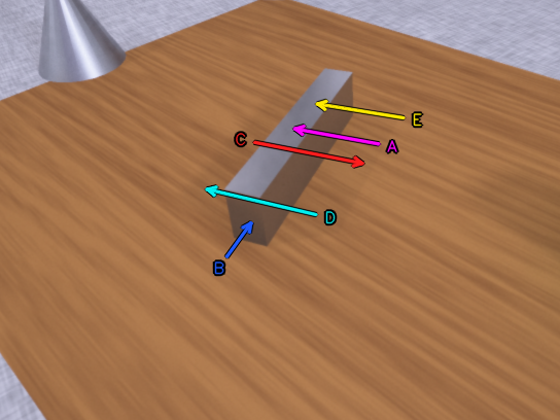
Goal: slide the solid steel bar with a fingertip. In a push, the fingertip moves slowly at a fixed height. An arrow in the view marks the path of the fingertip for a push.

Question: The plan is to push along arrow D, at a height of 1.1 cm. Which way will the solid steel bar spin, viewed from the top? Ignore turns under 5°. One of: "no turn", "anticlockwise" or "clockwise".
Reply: clockwise
